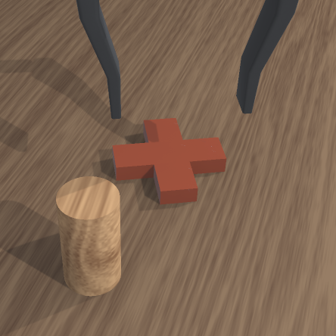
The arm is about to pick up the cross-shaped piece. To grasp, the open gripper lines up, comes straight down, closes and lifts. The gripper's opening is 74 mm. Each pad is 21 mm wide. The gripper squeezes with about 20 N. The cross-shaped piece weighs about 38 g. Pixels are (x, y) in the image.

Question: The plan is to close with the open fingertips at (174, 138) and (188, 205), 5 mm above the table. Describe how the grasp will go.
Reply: A finger hits the cross-shaped piece on the way in.
